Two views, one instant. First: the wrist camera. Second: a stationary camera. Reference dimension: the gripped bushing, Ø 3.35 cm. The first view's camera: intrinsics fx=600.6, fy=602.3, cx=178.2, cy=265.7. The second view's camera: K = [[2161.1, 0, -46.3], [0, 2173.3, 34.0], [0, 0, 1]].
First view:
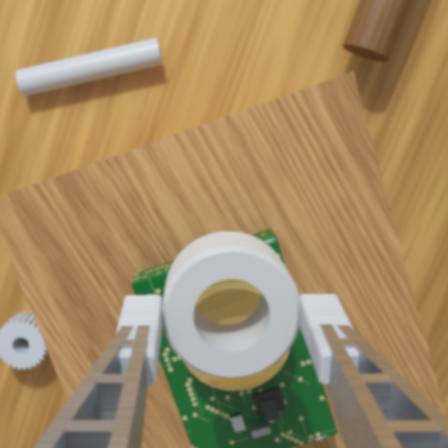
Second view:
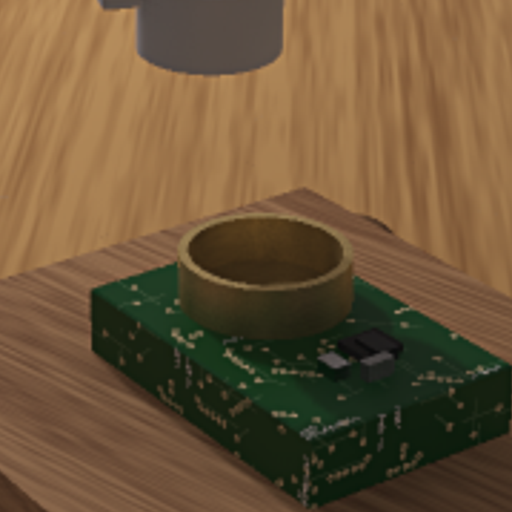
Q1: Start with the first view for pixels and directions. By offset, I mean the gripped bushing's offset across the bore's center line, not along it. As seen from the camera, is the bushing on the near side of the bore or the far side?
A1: near
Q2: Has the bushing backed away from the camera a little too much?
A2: No
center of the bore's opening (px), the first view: (234,337)
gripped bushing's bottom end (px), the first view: (227,292)
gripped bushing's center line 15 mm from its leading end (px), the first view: (230,310)
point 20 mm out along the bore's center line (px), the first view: (238,359)
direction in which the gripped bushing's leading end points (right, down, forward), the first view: [0.03, -0.25, 0.97]
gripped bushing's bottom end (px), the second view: (208,46)
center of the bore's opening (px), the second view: (265,250)
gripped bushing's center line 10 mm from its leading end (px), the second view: (209,5)
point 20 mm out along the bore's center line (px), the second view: (266,168)
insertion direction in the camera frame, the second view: [0.04, 0.94, 0.35]
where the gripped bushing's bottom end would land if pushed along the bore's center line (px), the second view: (208,204)
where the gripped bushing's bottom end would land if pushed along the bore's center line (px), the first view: (221,261)
